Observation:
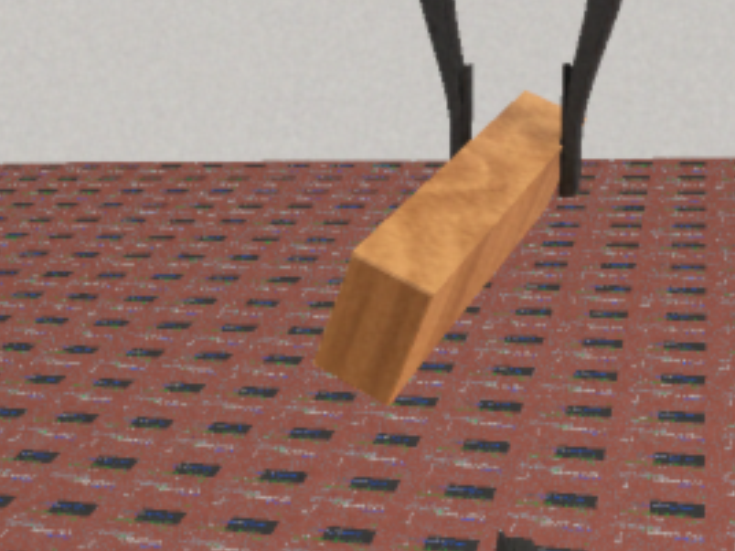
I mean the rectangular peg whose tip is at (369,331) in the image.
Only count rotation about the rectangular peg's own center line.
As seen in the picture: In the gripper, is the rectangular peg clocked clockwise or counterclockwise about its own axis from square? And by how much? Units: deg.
Clockwise, 25°
